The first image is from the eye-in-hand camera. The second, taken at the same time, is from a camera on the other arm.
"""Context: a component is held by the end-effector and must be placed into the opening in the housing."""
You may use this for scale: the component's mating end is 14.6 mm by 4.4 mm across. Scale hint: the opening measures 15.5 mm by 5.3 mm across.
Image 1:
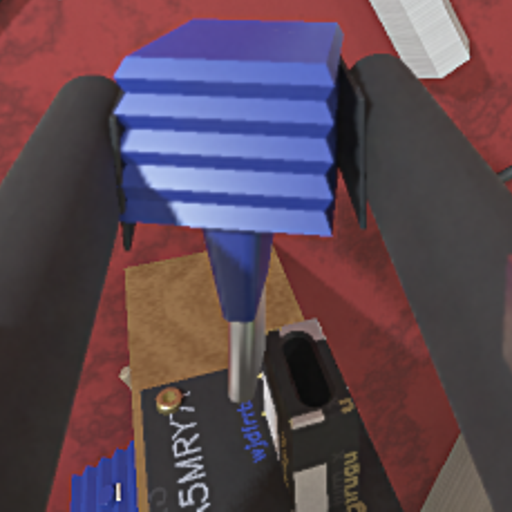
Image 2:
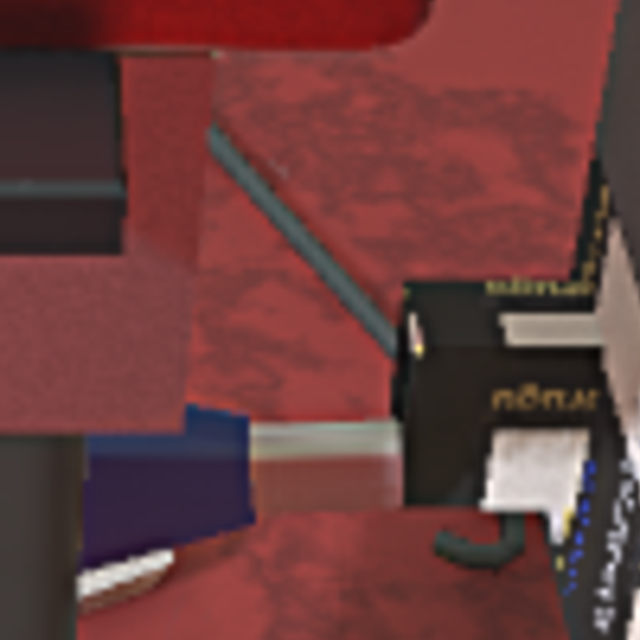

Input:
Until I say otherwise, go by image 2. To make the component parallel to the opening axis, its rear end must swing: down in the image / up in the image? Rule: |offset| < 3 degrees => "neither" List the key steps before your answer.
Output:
Leading end at [400, 464]
20 mm back along its center line: [198, 473]
If it were straight, that would be at [199, 466]
The difference has a component of 7.5 px down in the image
At about 10.12 px/mm, that's 7.5 / 10.12 = 0.7 mm
Its rear end leans asin(0.7 / 20) = 2° that way, so its leading end points up in the image
Answer: neither
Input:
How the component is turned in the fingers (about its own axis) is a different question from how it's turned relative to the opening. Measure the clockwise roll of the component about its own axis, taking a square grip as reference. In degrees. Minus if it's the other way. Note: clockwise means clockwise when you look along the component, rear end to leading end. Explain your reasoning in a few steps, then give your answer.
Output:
Across its leading end, its midline runs from [399, 446] to [401, 483]
Square in the fingers, that would run from [399, 448] to [401, 481]
So it's rolled about 12° clockwise
Answer: +12
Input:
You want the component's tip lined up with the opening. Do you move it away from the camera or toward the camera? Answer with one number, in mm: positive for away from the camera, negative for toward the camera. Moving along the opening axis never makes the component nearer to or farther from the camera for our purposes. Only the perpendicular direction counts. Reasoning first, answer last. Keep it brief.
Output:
Image 2: leading end at [400, 464], opening at [399, 395]
Image 1: leading end at [247, 373], opening at [305, 366]
Let g be the gap along the axis, d the offset away from image 2's camera, and s the offset downward in image 2
s ≈ 7.0 mm
In image 2 it looks -0.1 mm out along the axis: 0.99 g + 0.16 d = -0.1
In image 1 it looks -10.0 mm across the axis (right is positive): 0.56 d - 0.83 s = -10.0
Solving: g = 1.1 mm, d = -7.5 mm
Answer: +7.5
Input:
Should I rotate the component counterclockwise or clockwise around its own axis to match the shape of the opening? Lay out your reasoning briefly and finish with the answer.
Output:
Across its leading end, its midline runs from [399, 446] to [401, 483]
Matched to the opening, that would run from [399, 451] to [401, 478]
So it's rolled about 23° clockwise
Answer: Counterclockwise
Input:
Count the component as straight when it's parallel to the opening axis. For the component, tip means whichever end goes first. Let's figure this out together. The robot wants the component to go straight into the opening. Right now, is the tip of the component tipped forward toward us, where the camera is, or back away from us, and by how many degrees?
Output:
Forward toward us, 8 degrees.
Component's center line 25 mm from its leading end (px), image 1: [247, 233]
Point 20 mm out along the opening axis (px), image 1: [301, 266]
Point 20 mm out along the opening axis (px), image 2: [203, 396]
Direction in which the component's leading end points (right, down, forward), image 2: [1.00, -0.04, -0.06]
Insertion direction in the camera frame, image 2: [1.00, -0.01, 0.08]
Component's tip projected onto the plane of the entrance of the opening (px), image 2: [412, 464]
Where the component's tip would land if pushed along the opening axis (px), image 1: [247, 379]
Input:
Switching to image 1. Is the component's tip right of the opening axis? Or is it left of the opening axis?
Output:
Left
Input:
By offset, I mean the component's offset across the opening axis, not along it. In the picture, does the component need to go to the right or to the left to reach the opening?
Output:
It needs to go to the right.
